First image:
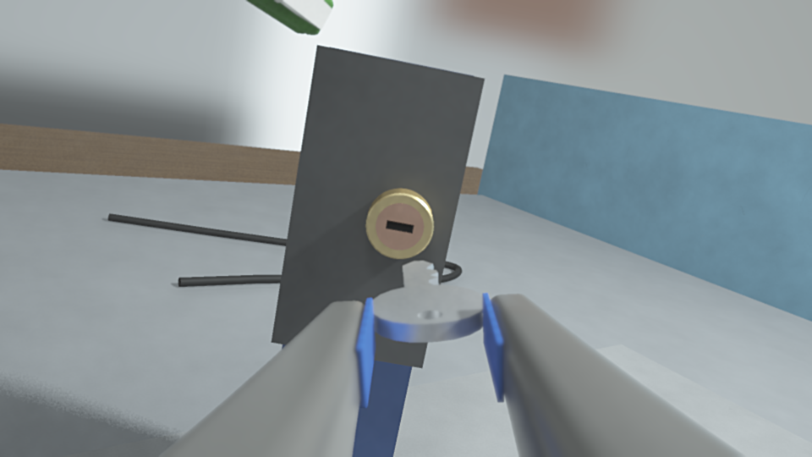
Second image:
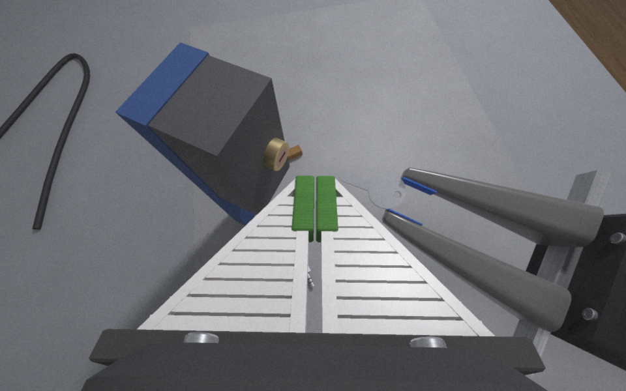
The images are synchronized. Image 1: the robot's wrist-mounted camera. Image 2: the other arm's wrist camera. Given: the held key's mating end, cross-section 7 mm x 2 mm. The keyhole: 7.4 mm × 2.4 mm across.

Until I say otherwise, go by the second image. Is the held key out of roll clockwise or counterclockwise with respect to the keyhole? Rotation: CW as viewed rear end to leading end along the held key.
Counterclockwise
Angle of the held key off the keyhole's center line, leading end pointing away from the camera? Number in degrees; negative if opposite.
1
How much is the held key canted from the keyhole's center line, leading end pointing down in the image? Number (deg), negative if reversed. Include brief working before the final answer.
Leading end at (338, 173)
30 mm back along its center line: (389, 192)
If it were straight, that would be at (388, 194)
The difference has a component of 2.0 px up in the image
At about 1.84 px/mm, that's 2.0 / 1.84 = 1.1 mm
Its rear end leans asin(1.1 / 30) = 2° that way, so its leading end points down in the image
Answer: 2
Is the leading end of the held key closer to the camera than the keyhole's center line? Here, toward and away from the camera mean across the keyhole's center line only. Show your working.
The second image: leading end at (338, 173), keyhole at (282, 157)
The first image: leading end at (418, 265), keyhole at (399, 226)
Let g be the gap along the axis, d the offset away from the second image's camera, and s the offset downward in the second image
s ≈ -4.0 mm
In the second image it looks 32.8 mm out along the axis: 0.94 g + 0.33 d = 32.8
In the first image it looks 8.2 mm out along the axis: 0.24 g + 0.94 d + 0.26 s = 8.2
Solving: g = 34.5 mm, d = 1.0 mm
Answer: No
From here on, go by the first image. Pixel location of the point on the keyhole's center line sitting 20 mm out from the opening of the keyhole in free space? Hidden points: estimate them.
(399, 246)
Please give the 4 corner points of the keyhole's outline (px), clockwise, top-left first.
(387, 220), (414, 225), (412, 233), (385, 228)
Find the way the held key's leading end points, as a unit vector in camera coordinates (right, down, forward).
[-0.05, -0.21, 0.98]
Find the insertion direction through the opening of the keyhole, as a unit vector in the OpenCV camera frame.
[-0.02, -0.23, 0.97]
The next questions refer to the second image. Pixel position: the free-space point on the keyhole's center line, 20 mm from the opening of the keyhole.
(312, 169)
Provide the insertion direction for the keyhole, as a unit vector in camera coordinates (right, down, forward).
[-0.90, -0.40, 0.18]
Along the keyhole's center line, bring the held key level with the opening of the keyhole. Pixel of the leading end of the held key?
(285, 151)
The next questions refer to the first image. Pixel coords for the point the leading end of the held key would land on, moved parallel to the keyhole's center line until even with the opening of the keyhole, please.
(415, 227)
